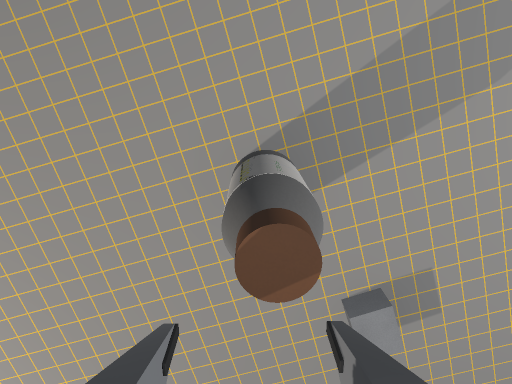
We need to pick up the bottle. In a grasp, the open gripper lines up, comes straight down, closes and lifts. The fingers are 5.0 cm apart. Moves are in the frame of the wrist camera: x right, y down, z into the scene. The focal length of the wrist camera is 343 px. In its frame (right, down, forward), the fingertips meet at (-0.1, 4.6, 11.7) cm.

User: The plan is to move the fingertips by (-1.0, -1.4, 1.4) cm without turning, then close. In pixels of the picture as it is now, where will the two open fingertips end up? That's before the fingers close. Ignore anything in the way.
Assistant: (159, 277) and (291, 275)

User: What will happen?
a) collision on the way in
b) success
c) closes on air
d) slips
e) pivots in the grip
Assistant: a

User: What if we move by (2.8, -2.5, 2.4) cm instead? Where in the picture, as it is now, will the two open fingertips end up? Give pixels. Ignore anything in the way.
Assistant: (261, 243) and (383, 242)

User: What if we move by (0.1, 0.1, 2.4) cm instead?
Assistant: (195, 306) and (317, 304)
